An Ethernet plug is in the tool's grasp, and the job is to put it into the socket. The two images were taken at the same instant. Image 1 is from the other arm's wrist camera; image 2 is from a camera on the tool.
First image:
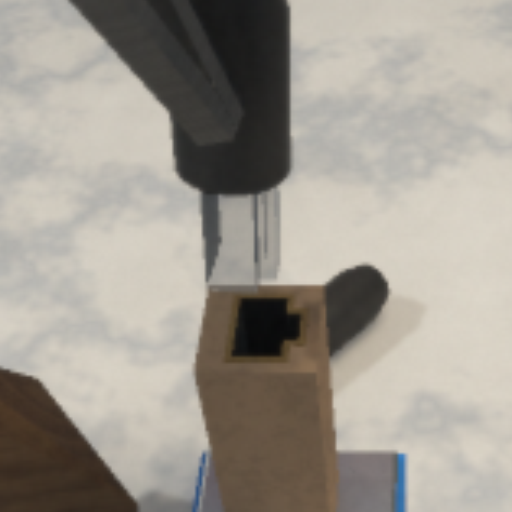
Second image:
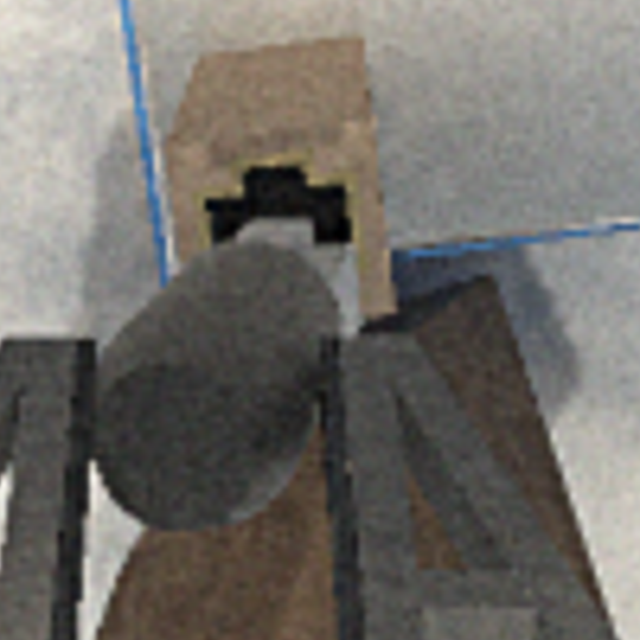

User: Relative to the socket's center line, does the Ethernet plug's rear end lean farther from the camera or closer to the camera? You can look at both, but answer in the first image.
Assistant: farther
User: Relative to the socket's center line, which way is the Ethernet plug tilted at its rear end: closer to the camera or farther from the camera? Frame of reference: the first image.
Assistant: farther
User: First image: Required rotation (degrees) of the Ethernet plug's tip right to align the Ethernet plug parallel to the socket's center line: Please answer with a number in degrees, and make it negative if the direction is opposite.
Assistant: 5
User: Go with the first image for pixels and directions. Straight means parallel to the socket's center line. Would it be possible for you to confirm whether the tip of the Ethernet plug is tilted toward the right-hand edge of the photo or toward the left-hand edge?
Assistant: It is tilted toward the left-hand edge.
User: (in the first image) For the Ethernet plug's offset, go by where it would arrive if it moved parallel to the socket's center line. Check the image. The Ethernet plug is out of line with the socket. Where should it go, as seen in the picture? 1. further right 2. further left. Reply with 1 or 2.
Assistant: 1
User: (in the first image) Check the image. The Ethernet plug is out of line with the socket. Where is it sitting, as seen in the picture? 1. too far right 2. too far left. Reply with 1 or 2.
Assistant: 2
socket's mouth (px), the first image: [260, 326]
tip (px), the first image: [238, 268]
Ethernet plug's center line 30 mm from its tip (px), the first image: [227, 54]
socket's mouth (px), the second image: [280, 230]
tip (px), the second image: [286, 287]
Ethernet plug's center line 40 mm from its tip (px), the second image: [177, 441]
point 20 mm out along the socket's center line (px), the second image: [274, 297]
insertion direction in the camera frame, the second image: [0.07, -0.20, 0.98]
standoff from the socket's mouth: 11.6 mm
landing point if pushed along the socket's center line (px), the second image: [289, 249]
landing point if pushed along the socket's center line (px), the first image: [247, 329]
